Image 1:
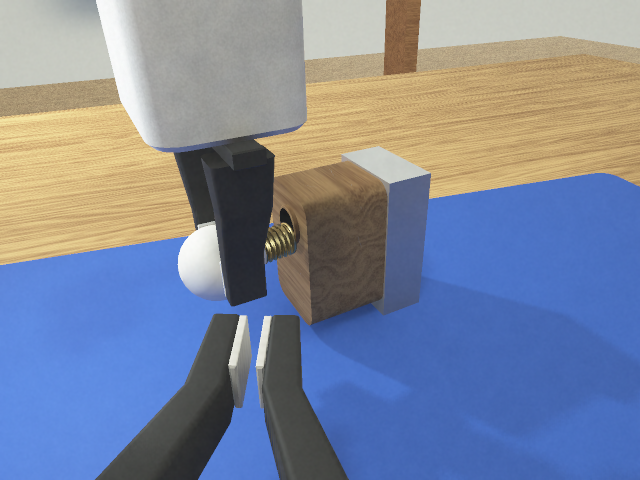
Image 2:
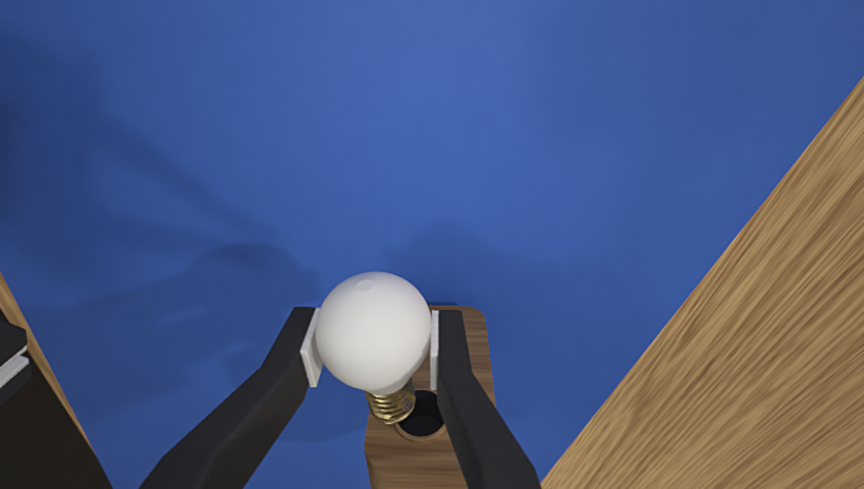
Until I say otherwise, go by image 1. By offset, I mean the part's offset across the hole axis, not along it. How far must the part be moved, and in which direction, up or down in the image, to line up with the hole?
6.3 mm up
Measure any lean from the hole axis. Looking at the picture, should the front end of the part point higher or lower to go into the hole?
lower
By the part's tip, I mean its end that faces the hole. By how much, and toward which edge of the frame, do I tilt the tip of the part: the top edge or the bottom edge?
3° toward the bottom edge
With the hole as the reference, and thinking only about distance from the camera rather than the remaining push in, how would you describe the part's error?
Closer to the camera than the target
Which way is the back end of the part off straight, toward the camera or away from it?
Toward the camera, by 4°.
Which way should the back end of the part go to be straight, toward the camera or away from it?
Away from the camera, by 4°.
